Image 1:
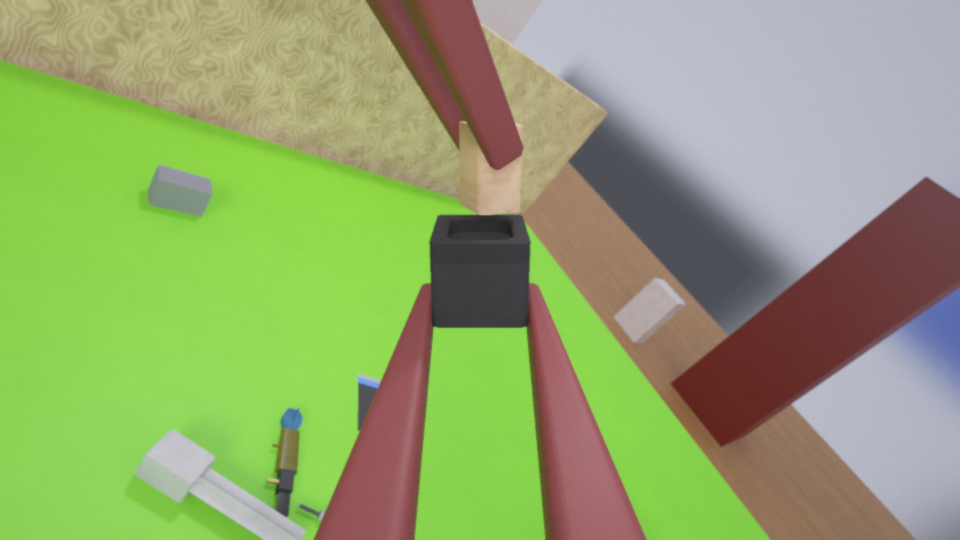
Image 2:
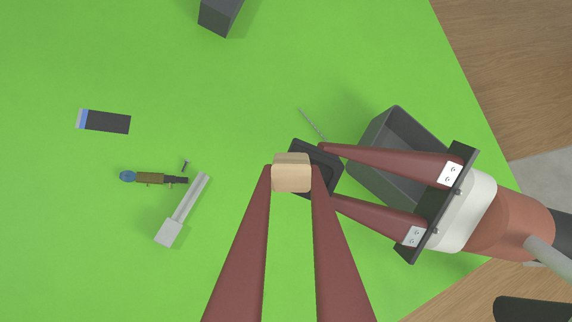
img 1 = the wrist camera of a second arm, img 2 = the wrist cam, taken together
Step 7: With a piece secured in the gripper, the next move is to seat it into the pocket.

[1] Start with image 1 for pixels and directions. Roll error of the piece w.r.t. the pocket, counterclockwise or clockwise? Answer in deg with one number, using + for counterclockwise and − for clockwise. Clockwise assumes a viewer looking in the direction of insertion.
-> 22

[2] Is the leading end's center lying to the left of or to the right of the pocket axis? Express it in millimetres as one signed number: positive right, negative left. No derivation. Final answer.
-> 3

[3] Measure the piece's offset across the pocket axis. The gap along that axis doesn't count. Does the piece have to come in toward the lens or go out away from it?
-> in

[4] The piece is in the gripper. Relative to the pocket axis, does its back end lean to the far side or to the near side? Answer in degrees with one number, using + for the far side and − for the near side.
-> 0

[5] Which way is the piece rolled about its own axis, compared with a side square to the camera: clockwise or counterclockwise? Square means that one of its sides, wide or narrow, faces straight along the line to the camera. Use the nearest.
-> counterclockwise
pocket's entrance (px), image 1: (480, 227)
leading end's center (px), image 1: (489, 206)
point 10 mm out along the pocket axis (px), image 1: (480, 192)
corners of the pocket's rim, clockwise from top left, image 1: (450, 217), (509, 217), (514, 239), (445, 239)
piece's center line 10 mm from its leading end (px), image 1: (489, 174)
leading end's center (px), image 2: (291, 164)
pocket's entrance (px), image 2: (310, 176)
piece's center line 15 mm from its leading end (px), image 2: (291, 172)
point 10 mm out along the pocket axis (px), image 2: (311, 181)
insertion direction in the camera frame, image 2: [0.02, -0.25, 0.97]
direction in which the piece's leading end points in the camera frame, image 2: [0.02, -0.24, 0.97]
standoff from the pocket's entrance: 3 mm
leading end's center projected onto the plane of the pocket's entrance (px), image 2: (291, 163)
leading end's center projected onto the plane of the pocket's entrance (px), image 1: (488, 216)

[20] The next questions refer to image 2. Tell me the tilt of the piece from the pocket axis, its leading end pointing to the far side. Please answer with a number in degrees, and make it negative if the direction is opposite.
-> 0
